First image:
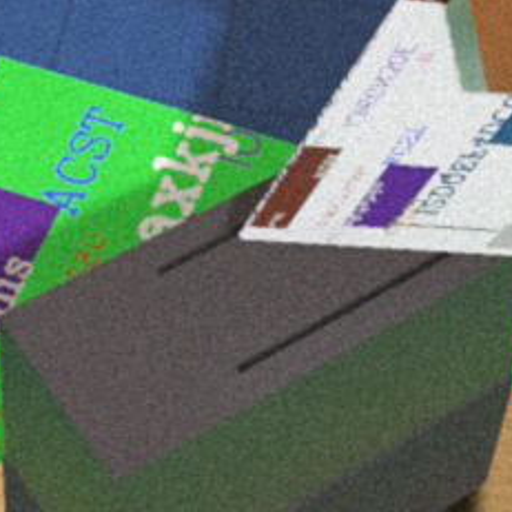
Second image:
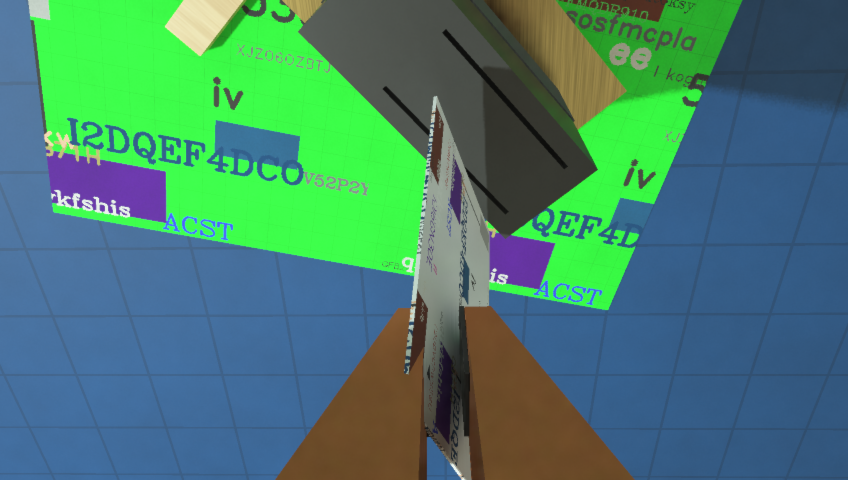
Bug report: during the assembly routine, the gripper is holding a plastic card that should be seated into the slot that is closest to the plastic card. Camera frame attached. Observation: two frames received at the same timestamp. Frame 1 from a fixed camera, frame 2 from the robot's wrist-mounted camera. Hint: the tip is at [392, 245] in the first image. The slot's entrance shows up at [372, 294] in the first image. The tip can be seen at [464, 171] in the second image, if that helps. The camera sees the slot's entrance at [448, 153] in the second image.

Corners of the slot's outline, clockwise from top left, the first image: [238, 364], [490, 224], [496, 229], [244, 370]
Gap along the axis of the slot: 8 mm
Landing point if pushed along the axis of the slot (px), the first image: [387, 274]
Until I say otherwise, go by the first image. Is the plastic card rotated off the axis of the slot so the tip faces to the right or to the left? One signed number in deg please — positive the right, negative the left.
-18
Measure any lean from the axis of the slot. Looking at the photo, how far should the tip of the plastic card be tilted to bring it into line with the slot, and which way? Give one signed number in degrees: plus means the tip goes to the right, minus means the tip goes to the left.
18°
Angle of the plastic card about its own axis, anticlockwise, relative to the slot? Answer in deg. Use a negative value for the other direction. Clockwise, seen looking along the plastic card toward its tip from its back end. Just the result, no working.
-25
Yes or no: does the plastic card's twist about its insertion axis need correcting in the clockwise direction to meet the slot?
No
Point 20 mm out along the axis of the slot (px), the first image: [385, 218]
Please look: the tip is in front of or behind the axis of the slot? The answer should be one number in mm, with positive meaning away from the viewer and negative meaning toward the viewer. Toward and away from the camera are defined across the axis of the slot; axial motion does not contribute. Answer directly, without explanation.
5
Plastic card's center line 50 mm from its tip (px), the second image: [457, 313]
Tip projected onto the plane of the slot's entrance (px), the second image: [463, 160]
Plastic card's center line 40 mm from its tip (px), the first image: [502, 109]
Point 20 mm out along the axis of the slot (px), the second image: [449, 182]
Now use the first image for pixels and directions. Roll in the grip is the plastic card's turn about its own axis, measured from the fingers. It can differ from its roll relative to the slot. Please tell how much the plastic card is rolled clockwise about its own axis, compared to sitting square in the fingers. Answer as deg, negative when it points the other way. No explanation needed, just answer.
-17
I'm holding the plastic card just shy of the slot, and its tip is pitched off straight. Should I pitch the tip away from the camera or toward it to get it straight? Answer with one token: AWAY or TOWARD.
TOWARD
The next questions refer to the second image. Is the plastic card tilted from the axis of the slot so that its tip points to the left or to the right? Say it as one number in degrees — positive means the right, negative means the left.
4
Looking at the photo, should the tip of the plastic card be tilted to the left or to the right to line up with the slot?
To the left.
